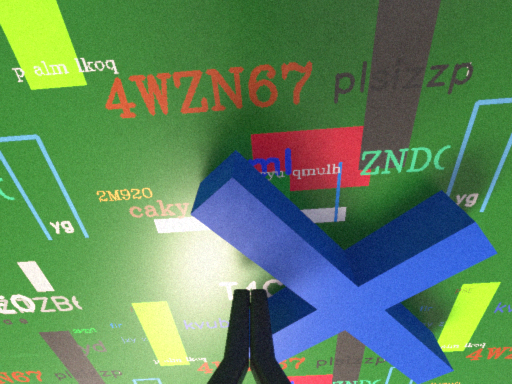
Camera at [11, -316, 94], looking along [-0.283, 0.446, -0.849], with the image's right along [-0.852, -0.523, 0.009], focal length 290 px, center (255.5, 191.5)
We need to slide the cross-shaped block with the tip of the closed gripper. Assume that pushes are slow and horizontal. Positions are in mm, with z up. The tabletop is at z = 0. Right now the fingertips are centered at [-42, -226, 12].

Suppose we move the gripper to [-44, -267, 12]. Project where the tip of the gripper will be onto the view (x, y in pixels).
[309, 234]

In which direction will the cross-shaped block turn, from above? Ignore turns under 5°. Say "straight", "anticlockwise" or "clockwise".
clockwise

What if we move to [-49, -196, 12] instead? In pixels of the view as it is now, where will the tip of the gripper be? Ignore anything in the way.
[229, 336]

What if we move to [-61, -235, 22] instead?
[299, 321]

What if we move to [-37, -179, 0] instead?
[195, 325]
